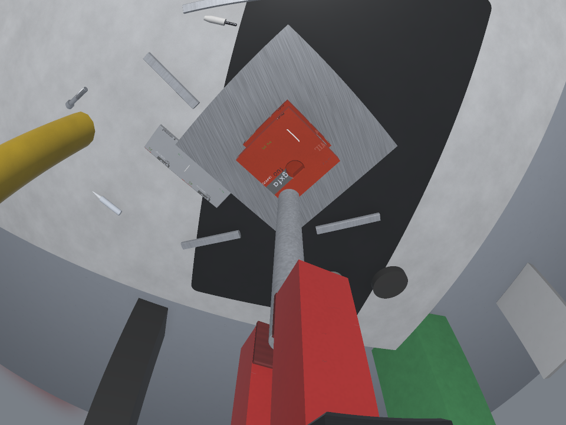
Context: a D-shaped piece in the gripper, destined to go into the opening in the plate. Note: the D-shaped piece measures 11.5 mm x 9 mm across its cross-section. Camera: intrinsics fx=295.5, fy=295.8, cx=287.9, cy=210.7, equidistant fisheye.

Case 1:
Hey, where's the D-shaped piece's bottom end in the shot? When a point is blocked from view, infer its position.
[289, 198]
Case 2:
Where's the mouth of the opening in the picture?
[294, 169]
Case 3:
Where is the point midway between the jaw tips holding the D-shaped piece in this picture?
[288, 315]
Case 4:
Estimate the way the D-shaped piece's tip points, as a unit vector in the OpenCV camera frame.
[0.00, -0.46, 0.89]
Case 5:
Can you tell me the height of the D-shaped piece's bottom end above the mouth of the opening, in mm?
39.9
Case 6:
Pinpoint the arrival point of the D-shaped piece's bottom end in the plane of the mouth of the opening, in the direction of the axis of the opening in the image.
[287, 171]
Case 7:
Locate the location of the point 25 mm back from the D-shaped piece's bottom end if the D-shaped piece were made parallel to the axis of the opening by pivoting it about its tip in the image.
[290, 223]
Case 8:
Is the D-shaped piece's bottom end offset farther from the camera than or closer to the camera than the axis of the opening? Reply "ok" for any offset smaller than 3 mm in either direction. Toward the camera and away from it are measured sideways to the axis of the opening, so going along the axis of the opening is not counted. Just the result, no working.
ok
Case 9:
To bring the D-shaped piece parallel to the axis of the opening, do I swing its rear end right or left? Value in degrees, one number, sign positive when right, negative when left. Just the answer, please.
1
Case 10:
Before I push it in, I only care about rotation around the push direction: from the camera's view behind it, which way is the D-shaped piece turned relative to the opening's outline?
Counterclockwise
